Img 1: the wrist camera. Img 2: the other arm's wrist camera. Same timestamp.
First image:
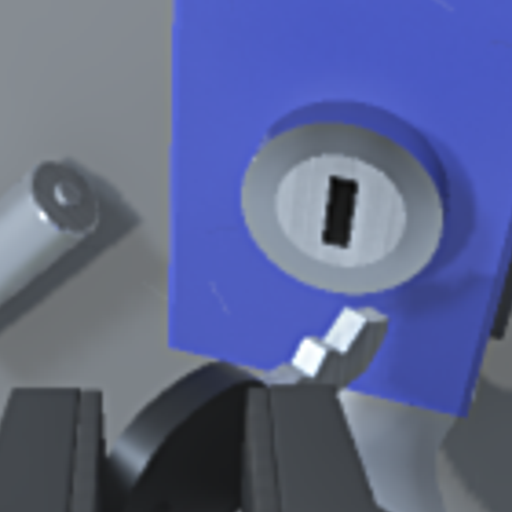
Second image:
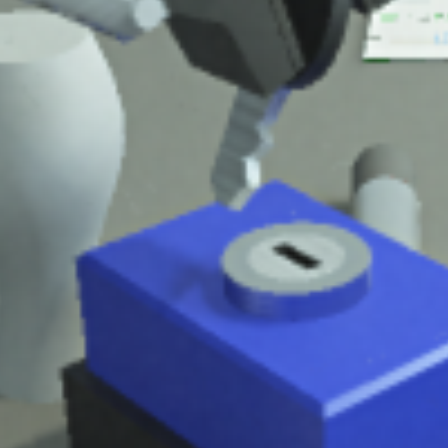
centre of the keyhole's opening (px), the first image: [339, 212]
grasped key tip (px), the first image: [377, 321]
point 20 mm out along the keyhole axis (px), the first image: [298, 324]
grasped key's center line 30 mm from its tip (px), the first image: [190, 469]
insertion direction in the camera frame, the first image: [0.26, -0.63, 0.73]
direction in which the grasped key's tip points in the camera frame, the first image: [0.66, -0.48, 0.58]
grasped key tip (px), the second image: [228, 206]
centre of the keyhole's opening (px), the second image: [296, 256]
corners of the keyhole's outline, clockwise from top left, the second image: [268, 249], [285, 242], [324, 263], [307, 271]
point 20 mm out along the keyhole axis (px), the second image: [291, 139]
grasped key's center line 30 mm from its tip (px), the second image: [288, 19]
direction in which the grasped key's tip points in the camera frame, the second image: [-0.32, 0.93, 0.17]
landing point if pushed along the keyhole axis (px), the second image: [231, 254]
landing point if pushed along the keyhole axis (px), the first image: [391, 276]
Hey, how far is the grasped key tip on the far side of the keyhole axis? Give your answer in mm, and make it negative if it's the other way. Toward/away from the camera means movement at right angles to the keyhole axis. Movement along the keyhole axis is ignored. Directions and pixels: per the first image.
6.4
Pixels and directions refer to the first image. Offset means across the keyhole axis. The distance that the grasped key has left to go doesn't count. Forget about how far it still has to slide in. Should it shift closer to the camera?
Yes
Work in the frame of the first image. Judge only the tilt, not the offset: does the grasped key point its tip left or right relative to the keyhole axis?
right
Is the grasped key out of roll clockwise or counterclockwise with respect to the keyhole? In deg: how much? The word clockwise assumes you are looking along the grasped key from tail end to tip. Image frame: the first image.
counterclockwise, 1 degree
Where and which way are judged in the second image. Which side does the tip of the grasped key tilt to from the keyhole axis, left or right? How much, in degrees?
left, 21 degrees
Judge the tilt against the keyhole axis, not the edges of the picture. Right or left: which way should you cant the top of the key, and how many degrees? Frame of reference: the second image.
Left, 21 degrees
